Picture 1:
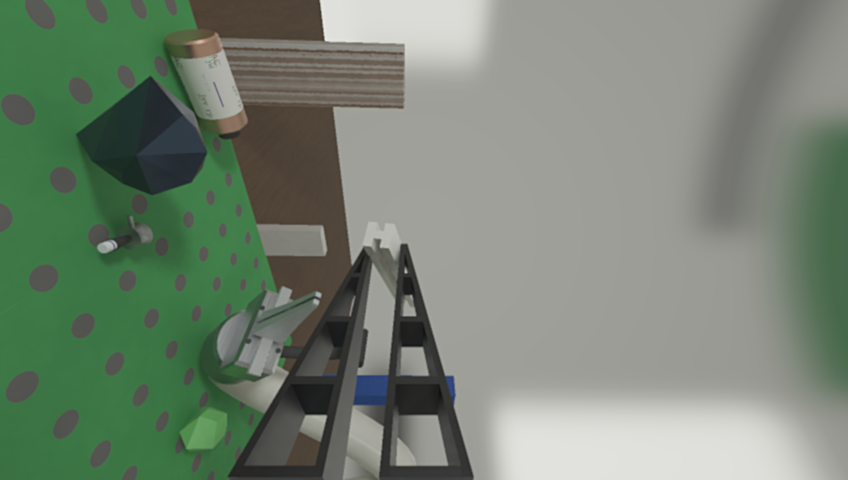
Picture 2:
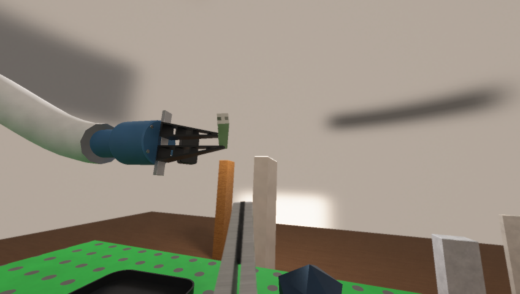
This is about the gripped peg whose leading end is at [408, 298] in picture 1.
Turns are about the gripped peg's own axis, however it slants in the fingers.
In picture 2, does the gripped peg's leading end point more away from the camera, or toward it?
toward
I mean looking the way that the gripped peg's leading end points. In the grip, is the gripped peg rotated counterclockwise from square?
no
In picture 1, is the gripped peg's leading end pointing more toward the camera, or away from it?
away
